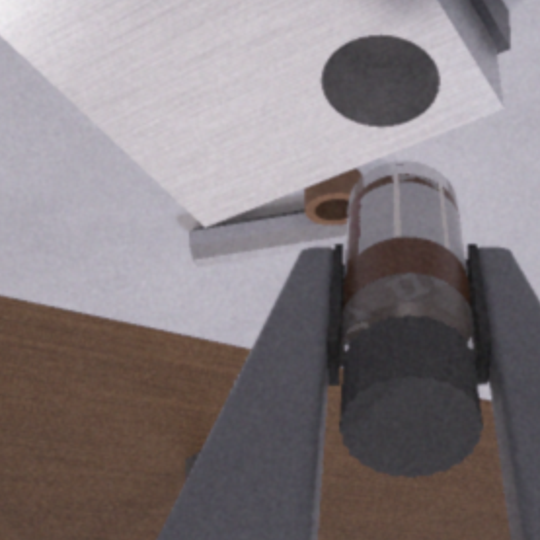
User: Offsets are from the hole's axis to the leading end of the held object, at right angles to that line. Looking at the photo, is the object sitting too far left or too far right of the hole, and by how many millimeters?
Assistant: Too far right, 4.6 mm

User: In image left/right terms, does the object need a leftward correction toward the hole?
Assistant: Yes

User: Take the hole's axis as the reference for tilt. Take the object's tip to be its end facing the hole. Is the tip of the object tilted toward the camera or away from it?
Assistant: away
